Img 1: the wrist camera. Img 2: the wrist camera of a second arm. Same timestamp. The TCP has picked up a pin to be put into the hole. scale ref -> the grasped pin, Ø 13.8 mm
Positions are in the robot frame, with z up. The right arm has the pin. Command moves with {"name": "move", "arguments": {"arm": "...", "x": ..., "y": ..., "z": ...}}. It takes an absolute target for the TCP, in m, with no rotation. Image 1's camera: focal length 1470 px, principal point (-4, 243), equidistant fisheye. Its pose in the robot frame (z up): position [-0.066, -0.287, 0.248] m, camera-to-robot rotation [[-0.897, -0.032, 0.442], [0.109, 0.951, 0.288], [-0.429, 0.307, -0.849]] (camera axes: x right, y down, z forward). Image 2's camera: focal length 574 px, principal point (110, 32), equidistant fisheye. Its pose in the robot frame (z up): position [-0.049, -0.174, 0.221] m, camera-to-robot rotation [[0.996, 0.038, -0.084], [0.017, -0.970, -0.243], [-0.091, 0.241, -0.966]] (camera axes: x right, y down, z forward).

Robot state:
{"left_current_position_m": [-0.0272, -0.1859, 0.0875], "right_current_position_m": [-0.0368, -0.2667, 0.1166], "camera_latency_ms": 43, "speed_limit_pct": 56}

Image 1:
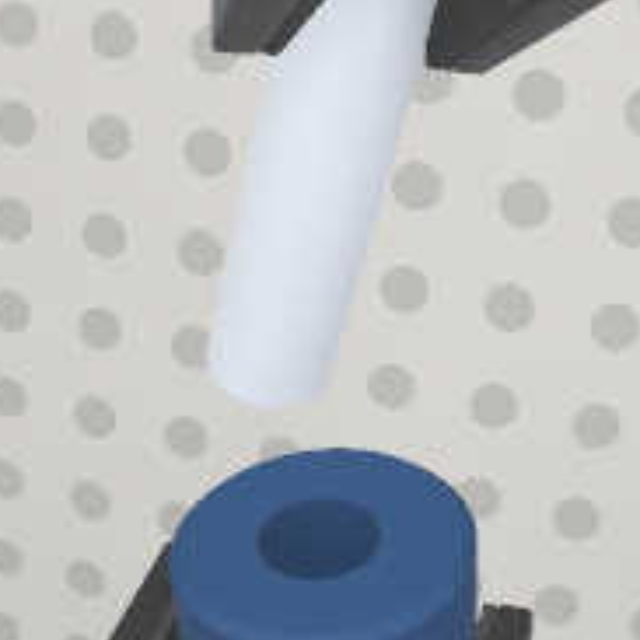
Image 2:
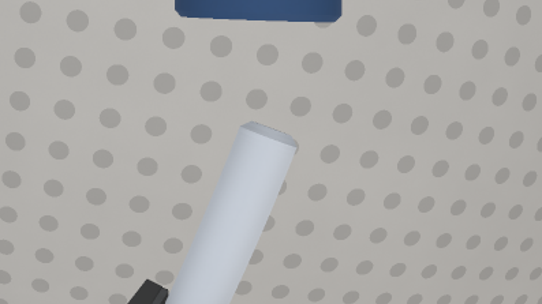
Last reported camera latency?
43 ms

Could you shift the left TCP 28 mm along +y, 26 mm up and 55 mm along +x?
{"name": "move", "arguments": {"arm": "left", "x": 0.0278, "y": -0.1579, "z": 0.1135}}
